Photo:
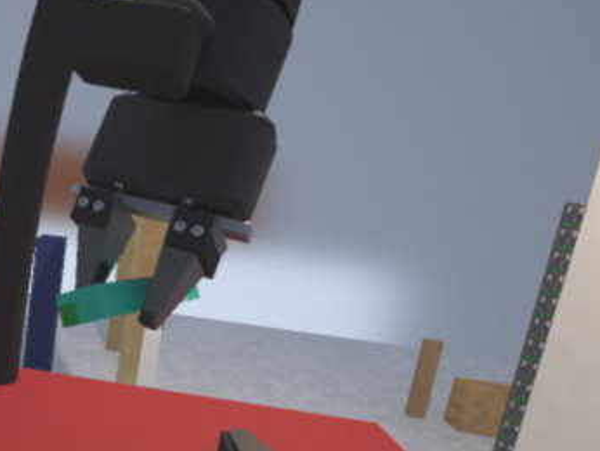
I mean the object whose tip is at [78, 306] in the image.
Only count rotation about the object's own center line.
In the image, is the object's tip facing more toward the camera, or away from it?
Toward
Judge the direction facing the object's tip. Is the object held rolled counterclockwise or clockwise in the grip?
Counterclockwise
